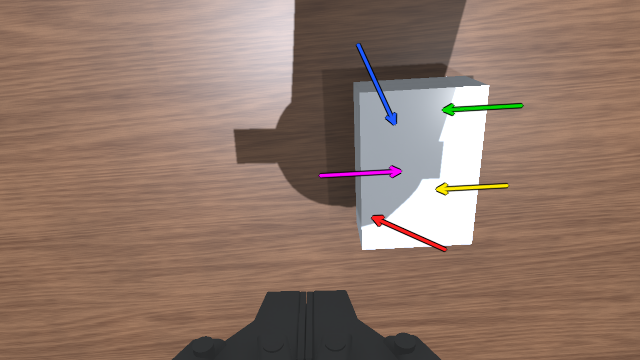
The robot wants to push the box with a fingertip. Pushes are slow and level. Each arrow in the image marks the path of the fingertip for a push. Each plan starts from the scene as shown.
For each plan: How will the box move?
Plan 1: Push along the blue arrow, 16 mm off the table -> It slides along with almost no turn.
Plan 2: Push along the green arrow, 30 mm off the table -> It slides, and turns counterclockwise by about 30° (seen from above).
